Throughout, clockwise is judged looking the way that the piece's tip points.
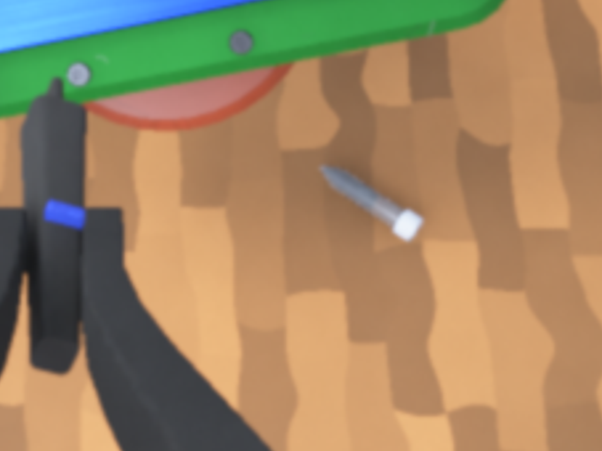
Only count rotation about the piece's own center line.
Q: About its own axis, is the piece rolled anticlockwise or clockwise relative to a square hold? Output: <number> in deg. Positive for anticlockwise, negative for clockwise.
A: -20.8
